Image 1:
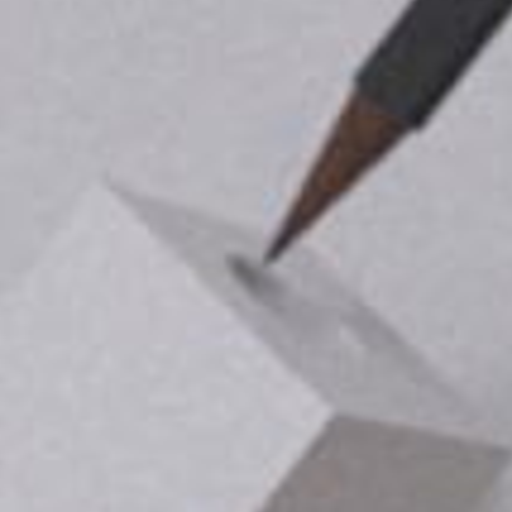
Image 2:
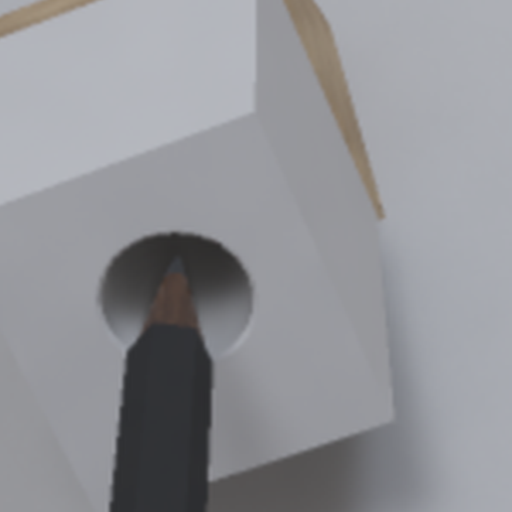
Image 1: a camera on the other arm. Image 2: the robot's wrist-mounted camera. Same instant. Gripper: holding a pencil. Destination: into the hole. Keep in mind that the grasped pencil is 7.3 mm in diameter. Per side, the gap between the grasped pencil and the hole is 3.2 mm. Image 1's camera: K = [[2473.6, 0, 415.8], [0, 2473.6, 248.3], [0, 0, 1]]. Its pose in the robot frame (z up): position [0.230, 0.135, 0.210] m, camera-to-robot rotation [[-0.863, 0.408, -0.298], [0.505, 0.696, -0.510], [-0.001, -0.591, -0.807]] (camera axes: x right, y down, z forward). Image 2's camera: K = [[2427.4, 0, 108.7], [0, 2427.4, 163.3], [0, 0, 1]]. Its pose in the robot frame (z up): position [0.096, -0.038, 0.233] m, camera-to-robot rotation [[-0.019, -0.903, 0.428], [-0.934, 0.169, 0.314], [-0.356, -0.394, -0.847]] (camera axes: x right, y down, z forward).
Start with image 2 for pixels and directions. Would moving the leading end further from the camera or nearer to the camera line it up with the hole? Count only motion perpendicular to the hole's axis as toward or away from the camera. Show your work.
Image 2: leading end at (177,260), hole at (176,302)
Image 1: leading end at (264,264), hole at (296,307)
Let g be the gap along the axis, d the offset away from image 2's camera, and s the offset to the right in image 2
s ≈ -0.2 mm
In image 2 it looks -3.6 mm out along the axis: 0.5 g + 0.87 d = -3.6
In image 1 it looks 1.2 mm out along the axis: 0.98 g + 0.13 d + 0.18 s = 1.2
Solving: g = 2.0 mm, d = -5.3 mm
Answer: Further
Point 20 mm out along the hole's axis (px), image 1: (440,119)
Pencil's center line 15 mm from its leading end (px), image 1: (374,120)
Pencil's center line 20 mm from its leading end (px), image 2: (168,380)
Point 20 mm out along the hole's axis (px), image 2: (168,422)
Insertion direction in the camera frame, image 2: [0.06, -0.45, 0.89]
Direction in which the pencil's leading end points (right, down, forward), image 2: [0.06, -0.45, 0.89]
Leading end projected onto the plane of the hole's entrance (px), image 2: (177,249)
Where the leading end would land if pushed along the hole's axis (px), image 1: (250,283)
